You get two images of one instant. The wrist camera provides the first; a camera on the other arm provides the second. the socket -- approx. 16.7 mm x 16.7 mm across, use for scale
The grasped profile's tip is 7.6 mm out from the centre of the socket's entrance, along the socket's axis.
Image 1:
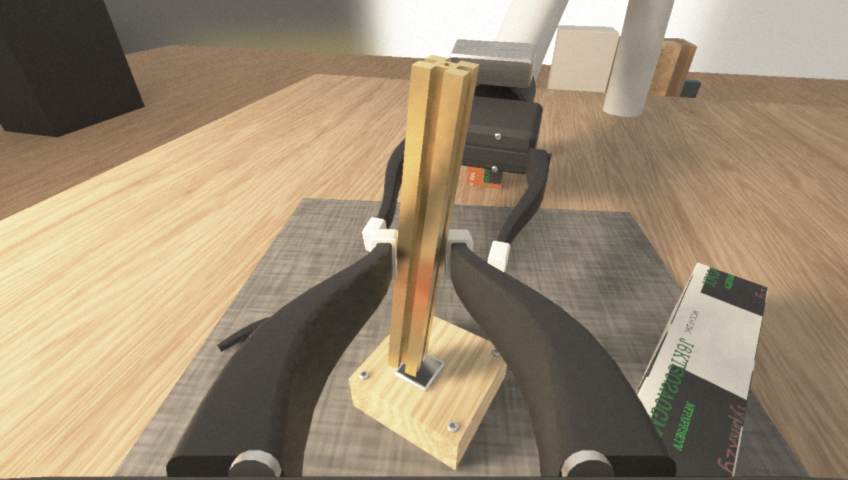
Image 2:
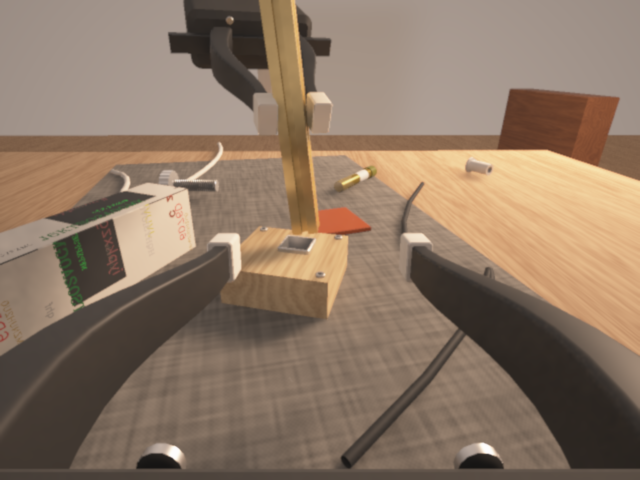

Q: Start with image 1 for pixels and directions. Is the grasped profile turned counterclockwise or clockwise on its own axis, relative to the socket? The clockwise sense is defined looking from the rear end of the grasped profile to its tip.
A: counterclockwise
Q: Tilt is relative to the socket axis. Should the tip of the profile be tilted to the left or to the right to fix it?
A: The tip should be tilted to the right.
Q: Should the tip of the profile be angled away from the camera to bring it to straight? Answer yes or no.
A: no
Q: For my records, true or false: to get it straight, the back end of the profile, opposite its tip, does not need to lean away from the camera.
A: False
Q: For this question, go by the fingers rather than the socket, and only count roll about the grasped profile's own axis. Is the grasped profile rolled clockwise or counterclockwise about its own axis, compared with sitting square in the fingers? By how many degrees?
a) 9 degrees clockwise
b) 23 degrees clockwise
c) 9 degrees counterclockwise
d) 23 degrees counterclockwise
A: b
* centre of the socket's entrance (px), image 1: (419, 367)
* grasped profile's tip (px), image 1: (407, 358)
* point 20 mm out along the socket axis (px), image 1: (419, 340)
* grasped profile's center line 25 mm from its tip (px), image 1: (411, 326)
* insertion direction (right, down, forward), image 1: [0.00, 0.83, 0.56]
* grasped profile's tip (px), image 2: (306, 229)
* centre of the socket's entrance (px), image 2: (297, 242)
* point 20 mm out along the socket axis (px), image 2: (296, 211)
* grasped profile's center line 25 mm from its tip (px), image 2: (301, 189)
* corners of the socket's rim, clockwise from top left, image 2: (288, 235), (314, 238), (306, 250), (279, 246)
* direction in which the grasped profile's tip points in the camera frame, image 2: [0.10, 0.91, 0.39]
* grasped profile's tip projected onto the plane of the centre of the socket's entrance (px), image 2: (306, 240)
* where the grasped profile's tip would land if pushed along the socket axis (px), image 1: (407, 368)
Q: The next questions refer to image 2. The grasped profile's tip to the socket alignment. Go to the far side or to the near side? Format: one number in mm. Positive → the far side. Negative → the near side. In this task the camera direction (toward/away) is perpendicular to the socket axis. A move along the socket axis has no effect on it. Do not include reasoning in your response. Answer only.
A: -2.4
